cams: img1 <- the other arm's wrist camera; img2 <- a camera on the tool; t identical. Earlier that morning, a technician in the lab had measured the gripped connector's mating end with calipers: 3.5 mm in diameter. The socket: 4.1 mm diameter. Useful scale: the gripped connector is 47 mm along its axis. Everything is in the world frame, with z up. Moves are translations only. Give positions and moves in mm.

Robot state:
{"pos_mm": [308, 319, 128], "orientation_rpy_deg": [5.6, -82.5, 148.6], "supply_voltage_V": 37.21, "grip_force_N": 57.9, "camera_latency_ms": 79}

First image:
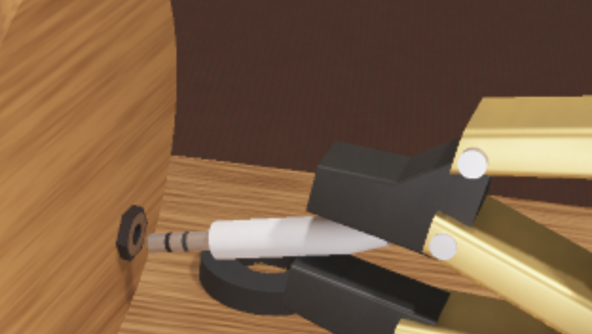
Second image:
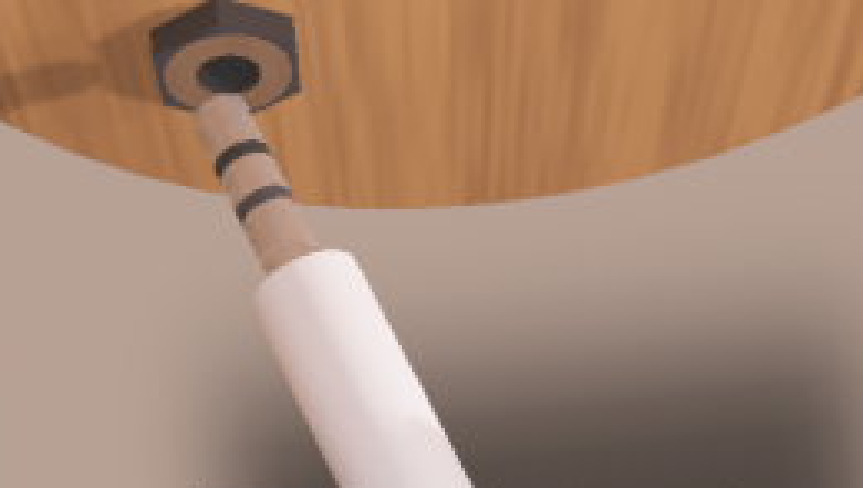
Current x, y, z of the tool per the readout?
[308, 319, 128]
